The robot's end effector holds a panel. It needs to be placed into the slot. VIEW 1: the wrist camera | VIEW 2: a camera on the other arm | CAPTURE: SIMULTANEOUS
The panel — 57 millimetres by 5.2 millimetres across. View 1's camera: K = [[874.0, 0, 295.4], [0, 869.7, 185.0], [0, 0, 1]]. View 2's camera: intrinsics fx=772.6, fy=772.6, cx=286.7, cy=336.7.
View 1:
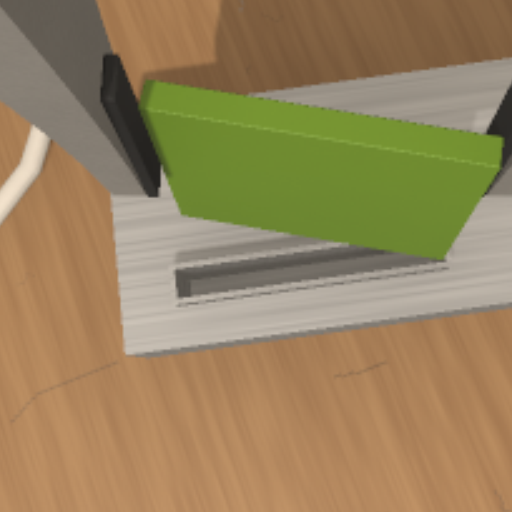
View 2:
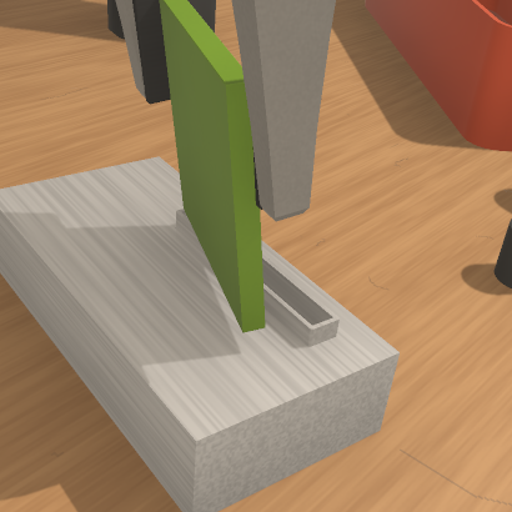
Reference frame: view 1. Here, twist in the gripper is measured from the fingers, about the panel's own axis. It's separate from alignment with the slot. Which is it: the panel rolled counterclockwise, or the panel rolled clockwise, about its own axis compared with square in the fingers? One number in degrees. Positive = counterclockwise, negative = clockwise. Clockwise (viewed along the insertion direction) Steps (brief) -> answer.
Across its leading end, its midline runs from (184, 204) to (444, 248)
Square in the fingers, that would run from (181, 226) to (444, 226)
So it's rolled about 10° clockwise
=> -10
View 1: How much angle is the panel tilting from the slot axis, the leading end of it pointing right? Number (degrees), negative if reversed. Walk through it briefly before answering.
Leading end at (312, 226)
50 mm back along its center line: (318, 137)
If it were straight, that would be at (308, 173)
The difference has a component of 10.0 px right
At about 6.19 px/mm, that's 10.0 / 6.19 = 1.6 mm
Its tail end leans asin(1.6 / 50) = 2° that way, so its leading end points left
=> -2
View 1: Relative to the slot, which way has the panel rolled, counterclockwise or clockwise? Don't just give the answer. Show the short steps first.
Across its leading end, its midline runs from (184, 204) to (444, 248)
Matched to the slot, that would run from (181, 243) to (442, 210)
So it's rolled about 18° clockwise
=> clockwise
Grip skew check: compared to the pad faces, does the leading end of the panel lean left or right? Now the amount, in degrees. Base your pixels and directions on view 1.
0°
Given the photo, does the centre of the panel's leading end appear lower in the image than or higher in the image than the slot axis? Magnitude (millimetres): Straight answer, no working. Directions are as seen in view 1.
higher, 8.4 mm
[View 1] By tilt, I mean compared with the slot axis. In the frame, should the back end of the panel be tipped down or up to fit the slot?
down
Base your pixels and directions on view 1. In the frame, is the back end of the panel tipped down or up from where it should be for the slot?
up
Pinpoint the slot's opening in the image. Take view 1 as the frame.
(309, 265)
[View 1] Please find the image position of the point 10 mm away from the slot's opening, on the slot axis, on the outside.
(308, 259)
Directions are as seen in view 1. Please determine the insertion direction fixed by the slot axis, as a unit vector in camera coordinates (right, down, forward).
[0.03, 0.22, 0.98]
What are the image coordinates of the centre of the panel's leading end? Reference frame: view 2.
(220, 262)
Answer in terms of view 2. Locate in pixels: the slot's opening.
(251, 260)
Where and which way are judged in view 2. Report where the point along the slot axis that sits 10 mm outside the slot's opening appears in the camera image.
(254, 226)
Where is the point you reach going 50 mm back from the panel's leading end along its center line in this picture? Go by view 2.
(202, 62)
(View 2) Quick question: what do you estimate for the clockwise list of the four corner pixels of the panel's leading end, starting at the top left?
(183, 209), (202, 205), (265, 328), (242, 333)
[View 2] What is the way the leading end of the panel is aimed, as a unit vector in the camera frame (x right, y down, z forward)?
[0.02, 0.77, 0.64]
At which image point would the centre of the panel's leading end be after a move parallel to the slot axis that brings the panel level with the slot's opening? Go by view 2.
(220, 265)
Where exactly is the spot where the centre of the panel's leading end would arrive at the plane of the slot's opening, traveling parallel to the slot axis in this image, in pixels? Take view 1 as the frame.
(313, 227)
